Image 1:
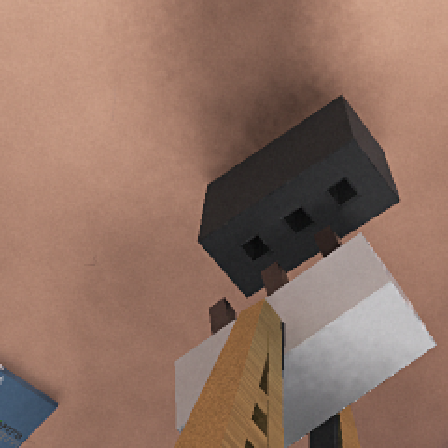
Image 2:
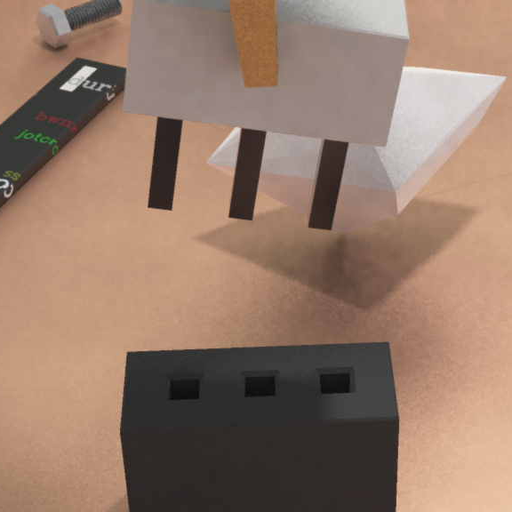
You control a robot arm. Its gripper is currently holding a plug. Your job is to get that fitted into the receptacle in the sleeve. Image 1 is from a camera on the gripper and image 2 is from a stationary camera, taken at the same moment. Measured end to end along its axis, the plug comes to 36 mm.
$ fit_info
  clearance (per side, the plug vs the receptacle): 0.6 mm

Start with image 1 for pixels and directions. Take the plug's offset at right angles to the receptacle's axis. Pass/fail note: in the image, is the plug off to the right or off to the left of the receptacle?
Off to the left

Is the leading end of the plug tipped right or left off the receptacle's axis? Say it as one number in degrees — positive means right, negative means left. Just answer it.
-8

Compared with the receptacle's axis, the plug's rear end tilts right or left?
right

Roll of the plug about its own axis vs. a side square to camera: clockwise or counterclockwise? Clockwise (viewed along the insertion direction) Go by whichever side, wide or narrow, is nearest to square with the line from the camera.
counterclockwise

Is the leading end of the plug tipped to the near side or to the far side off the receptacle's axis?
far side

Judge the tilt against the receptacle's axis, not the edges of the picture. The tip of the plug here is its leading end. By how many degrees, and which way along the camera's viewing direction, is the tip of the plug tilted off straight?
5° away from the camera

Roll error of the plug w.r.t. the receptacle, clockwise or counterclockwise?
clockwise

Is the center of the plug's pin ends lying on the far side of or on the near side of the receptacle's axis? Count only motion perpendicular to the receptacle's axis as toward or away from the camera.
near side

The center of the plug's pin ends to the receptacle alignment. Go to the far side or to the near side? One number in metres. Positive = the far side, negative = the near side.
+0.0045
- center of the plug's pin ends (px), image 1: (274, 273)
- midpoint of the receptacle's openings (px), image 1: (298, 221)
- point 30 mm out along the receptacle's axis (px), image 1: (303, 297)
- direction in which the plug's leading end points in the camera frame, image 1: [-0.15, -0.24, 0.96]
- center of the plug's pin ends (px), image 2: (240, 212)
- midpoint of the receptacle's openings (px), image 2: (259, 383)
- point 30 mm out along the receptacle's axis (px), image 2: (253, 229)
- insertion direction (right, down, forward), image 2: [-0.03, 0.80, 0.60]
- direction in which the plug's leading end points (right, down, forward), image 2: [-0.19, 0.79, 0.58]
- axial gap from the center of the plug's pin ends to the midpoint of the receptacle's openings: 0.0285 m
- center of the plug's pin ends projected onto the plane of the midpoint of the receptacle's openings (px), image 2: (247, 356)
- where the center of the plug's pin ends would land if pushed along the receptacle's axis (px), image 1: (273, 204)
